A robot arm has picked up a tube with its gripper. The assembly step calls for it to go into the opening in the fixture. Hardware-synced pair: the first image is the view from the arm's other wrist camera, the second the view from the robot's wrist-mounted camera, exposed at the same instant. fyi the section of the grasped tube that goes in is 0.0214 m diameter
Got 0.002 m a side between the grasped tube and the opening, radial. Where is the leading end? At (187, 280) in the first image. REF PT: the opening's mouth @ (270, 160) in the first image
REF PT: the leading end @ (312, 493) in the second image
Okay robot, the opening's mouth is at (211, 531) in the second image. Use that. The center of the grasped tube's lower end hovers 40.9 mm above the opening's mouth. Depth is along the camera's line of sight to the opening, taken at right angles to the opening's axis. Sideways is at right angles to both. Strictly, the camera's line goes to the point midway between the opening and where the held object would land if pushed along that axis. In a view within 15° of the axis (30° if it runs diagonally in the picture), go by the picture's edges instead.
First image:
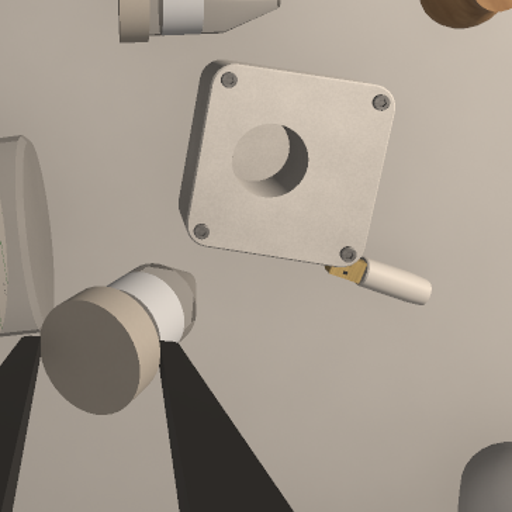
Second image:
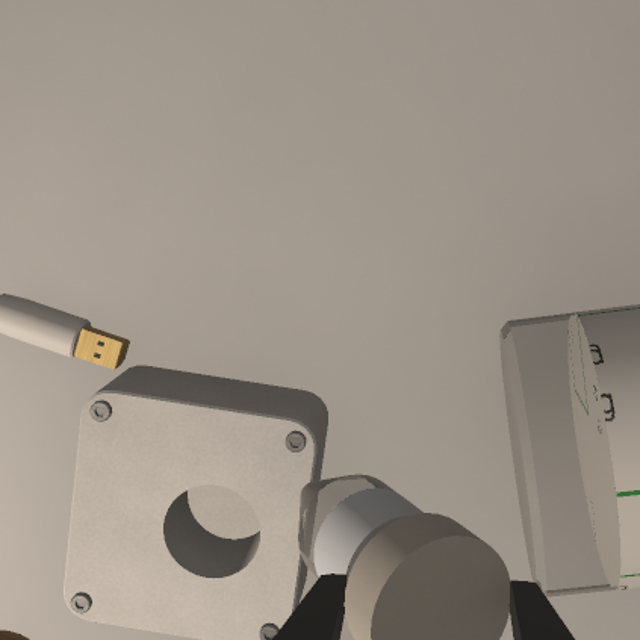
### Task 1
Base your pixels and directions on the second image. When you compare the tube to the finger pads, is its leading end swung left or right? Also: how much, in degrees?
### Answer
left, 30°
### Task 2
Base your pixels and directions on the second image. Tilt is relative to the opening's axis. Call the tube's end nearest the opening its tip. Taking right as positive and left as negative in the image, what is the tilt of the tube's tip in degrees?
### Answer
-27°
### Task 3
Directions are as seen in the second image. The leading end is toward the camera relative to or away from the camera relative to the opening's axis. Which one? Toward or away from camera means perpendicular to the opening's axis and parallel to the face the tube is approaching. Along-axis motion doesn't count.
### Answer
toward
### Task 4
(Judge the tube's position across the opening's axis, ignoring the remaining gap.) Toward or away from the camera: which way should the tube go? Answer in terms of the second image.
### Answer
Away from the camera
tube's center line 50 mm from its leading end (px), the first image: (98, 348)
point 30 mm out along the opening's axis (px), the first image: (294, 181)
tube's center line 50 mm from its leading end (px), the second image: (428, 599)
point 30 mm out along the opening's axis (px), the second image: (180, 586)
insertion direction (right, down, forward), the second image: [0.05, -0.15, 0.99]
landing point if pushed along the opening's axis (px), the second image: (333, 433)
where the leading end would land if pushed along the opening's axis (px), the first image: (173, 236)
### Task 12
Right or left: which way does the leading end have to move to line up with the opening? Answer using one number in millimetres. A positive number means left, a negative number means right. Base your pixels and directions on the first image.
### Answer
-32
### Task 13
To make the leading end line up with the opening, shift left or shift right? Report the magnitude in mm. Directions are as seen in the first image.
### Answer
right, 32 mm
